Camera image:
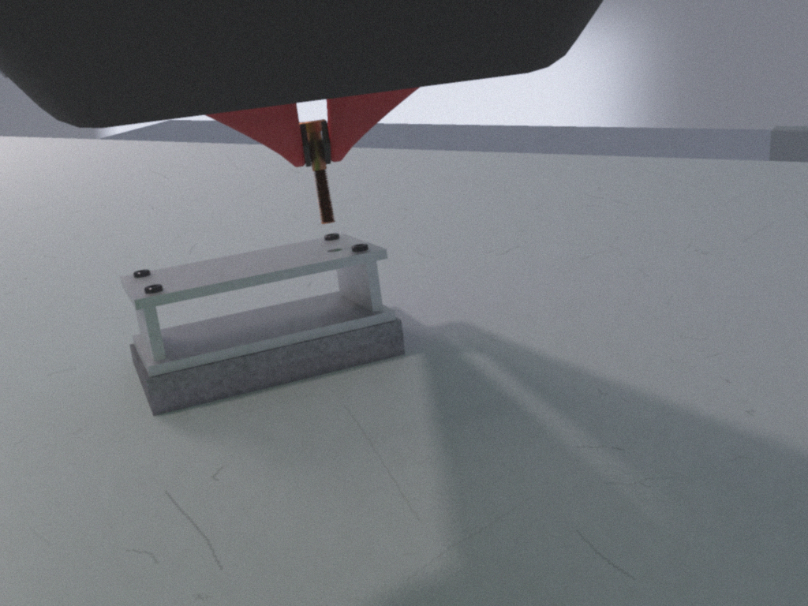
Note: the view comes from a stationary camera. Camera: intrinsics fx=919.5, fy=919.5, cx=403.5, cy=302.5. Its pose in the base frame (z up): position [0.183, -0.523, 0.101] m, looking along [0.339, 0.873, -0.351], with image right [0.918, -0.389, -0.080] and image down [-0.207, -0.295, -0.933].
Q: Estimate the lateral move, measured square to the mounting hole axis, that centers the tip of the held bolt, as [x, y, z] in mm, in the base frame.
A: [0.9, 0.6, -0.1]

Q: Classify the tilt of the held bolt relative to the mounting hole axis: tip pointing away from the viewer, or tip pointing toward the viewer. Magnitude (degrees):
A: toward, 3 degrees

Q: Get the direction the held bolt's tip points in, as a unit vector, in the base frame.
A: [0.00, -0.17, -0.99]

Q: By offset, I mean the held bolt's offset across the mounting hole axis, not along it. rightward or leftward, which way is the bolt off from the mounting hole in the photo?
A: leftward

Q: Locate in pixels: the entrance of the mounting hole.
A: (335, 250)

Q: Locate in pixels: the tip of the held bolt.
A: (328, 222)

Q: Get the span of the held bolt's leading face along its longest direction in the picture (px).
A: 15 px

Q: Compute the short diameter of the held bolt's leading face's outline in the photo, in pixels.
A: 2 px

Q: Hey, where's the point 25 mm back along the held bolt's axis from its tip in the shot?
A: (313, 129)

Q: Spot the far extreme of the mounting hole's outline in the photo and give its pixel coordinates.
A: (334, 248)

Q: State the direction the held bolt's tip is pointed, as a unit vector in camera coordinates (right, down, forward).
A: [0.14, 0.97, 0.20]

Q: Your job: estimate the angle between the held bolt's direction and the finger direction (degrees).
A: 74 degrees

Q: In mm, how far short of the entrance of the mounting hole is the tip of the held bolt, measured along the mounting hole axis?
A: 7.9 mm

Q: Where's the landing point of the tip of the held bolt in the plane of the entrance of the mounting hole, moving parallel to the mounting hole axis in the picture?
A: (332, 251)

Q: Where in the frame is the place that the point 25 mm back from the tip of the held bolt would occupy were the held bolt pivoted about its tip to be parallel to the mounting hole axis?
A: (314, 129)
